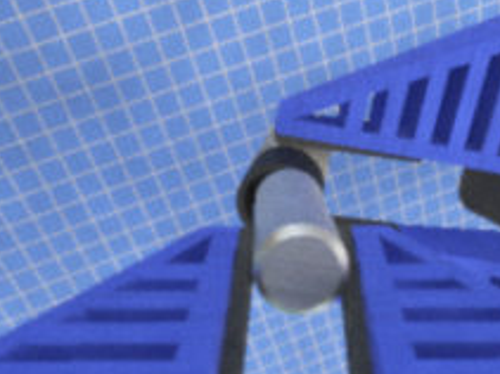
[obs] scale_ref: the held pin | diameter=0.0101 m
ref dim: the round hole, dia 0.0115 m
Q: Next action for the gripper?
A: Swing the held pin's back end 6.0° left and 9.2° to the far side, pivoting on its tip. Shift the held pin 1.5 mm left and 4.2 mm to the far side. Then guide it straight in.

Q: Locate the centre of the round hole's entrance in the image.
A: (277, 204)

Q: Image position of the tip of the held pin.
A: (289, 201)

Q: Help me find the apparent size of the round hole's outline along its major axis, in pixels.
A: 70

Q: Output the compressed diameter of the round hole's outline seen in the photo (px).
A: 64

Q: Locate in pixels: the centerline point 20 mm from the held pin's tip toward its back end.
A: (295, 238)

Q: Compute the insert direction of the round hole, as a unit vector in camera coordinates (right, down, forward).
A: [0.06, -0.41, 0.91]

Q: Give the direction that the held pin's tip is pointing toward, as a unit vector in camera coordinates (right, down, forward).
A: [-0.09, -0.30, 0.95]

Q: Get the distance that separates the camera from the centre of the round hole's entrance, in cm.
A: 10.8 cm

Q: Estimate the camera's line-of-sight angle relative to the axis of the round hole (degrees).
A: 21.6

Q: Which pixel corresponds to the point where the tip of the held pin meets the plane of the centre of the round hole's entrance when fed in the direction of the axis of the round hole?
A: (294, 184)
